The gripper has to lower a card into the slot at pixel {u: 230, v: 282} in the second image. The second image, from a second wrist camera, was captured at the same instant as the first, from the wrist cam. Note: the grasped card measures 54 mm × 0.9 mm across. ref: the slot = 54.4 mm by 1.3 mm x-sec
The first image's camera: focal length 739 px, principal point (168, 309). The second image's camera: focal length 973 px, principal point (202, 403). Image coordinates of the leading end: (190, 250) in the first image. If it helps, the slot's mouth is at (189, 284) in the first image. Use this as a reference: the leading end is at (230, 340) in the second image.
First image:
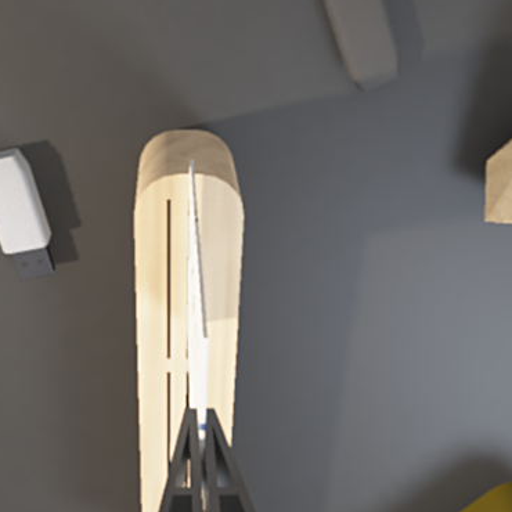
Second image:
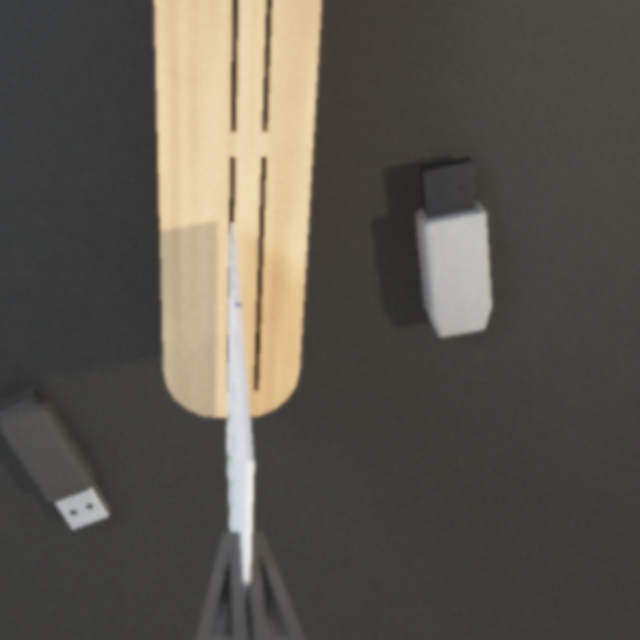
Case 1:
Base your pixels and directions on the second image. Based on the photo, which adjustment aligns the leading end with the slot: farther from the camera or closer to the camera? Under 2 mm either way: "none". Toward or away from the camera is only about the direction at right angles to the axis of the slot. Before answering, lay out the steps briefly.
The second image: leading end at (230, 340), slot at (230, 282)
The first image: leading end at (190, 250), slot at (189, 284)
Let g be the gap along the axis, d the offset away from the second image's camera, and s the offset to the right in the second image
s ≈ -0.8 mm
In the second image it looks 12.6 mm out along the axis: 0.41 g + 0.91 d = 12.6
In the first image it looks -9.6 mm out along the axis: 0.49 g - 0.87 d + 0.01 s = -9.6
Solving: g = 2.8 mm, d = 12.6 mm
Final answer: closer
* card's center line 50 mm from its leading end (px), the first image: (195, 349)
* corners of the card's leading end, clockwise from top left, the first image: (190, 164), (193, 164), (190, 326), (187, 326)
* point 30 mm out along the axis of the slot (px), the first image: (192, 340)
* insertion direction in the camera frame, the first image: [0.00, -0.52, 0.85]
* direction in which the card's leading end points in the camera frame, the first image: [0.00, -0.52, 0.85]
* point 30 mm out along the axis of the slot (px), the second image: (234, 347)
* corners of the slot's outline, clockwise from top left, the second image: (229, 162), (236, 162), (231, 387), (226, 387)
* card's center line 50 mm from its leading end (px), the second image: (237, 472)
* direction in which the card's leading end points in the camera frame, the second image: [0.00, -0.52, 0.85]
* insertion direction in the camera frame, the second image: [0.00, -0.52, 0.85]
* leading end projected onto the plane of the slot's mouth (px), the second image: (230, 334)
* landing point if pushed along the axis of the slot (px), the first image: (190, 246)
